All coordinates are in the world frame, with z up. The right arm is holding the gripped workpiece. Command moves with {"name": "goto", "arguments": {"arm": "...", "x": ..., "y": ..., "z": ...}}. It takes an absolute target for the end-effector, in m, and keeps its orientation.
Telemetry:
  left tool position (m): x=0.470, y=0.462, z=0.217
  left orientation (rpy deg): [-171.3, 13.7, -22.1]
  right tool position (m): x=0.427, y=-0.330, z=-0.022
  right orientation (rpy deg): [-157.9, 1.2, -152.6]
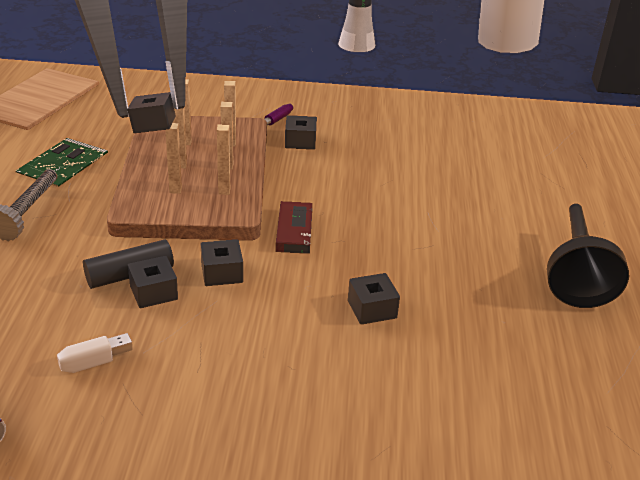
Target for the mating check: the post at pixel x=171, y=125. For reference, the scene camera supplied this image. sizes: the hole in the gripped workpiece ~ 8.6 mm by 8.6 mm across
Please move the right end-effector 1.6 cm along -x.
{"name": "goto", "arguments": {"arm": "right", "x": 0.411, "y": -0.330, "z": -0.022}}
